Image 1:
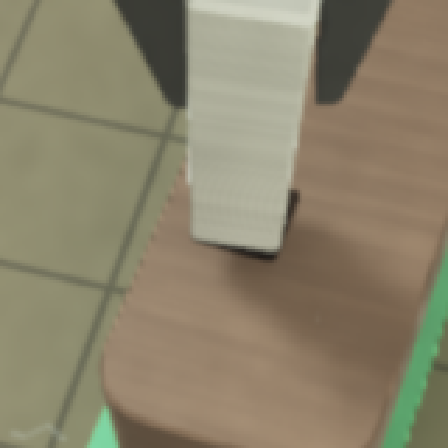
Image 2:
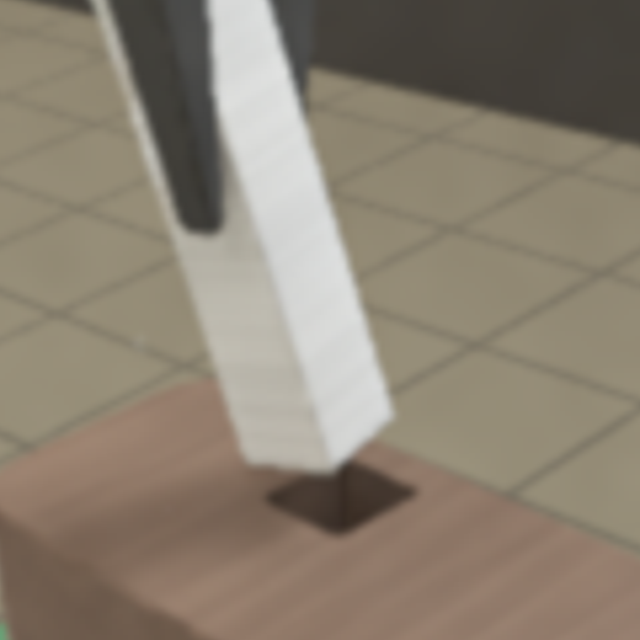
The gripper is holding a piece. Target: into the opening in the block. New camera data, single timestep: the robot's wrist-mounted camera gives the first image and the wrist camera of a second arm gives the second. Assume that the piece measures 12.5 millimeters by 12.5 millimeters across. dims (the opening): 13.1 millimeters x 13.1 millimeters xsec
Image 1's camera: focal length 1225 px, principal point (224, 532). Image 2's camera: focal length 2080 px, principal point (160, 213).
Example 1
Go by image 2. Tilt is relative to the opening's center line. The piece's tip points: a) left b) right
b
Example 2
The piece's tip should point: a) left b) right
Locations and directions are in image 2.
a
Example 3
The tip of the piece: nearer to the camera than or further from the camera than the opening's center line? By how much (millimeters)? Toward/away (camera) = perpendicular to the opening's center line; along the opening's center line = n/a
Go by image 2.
1.8 mm further
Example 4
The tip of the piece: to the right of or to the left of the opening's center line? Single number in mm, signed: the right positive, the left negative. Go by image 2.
-1.7
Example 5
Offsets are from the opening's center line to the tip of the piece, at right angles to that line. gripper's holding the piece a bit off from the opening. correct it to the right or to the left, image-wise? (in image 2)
to the right
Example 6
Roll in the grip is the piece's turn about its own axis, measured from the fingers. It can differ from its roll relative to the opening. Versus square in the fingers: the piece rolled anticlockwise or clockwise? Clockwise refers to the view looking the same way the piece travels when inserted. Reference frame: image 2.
clockwise
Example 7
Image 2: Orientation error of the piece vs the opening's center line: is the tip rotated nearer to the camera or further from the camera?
nearer
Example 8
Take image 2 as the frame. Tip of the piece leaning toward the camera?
Yes
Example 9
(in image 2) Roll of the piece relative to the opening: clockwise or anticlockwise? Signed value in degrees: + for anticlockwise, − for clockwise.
10
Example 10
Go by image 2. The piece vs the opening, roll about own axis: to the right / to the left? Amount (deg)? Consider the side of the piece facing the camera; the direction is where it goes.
10 degrees right
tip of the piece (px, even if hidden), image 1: (240, 205)
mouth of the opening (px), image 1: (245, 215)
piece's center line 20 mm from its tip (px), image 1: (245, 137)
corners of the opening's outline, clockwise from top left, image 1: (218, 168), (302, 191), (274, 264), (188, 240)
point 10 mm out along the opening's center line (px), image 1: (245, 172)
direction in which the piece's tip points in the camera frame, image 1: [-0.02, 0.15, 0.99]
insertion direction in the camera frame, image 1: [0.03, 0.36, 0.93]
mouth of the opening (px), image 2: (340, 495)
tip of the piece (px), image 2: (321, 443)
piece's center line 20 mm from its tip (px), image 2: (269, 281)
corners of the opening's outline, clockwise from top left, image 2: (257, 498), (342, 453), (424, 492), (338, 540)
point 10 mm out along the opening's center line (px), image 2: (334, 416)
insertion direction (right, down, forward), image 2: [0.10, 0.92, 0.38]
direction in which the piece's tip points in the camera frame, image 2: [0.30, 0.91, 0.30]
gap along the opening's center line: 5.7 mm
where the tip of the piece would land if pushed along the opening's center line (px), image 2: (324, 488)
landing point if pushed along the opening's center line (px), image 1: (241, 229)
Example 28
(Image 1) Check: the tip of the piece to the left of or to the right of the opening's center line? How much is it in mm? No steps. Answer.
0.7 mm left
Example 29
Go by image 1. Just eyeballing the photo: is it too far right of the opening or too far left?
It's too far left.
